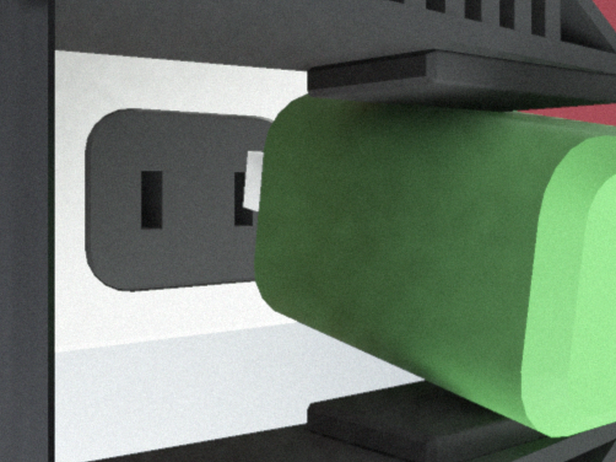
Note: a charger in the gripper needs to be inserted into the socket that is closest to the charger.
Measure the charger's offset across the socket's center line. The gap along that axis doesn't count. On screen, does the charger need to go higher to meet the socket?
No
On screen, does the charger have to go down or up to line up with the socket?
Down
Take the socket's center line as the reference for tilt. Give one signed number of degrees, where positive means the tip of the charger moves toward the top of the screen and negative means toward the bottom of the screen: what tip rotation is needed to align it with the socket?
-9
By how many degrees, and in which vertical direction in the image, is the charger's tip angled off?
9° up
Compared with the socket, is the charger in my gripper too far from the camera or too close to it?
It's too far from the camera.
